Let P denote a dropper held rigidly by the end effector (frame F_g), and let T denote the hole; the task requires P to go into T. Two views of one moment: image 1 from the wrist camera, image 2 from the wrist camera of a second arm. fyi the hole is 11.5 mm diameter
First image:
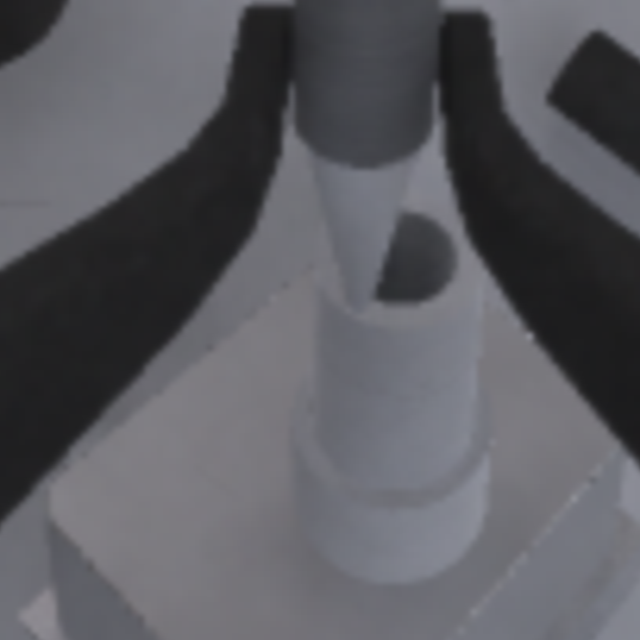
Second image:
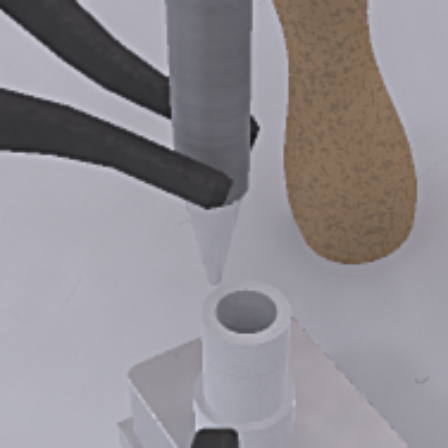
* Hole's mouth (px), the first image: (399, 256)
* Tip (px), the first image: (358, 303)
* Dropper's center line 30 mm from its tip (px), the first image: (365, 54)
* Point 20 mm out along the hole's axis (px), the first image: (405, 101)
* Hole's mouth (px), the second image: (246, 311)
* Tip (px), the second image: (214, 281)
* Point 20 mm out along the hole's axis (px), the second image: (248, 230)
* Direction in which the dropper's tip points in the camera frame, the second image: [-0.12, 0.69, 0.71]
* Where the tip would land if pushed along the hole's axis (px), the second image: (214, 289)
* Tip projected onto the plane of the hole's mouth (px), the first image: (358, 318)

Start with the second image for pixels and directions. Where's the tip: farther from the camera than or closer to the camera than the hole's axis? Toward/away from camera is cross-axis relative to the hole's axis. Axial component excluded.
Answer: Farther

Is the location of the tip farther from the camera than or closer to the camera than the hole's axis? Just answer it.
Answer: Farther
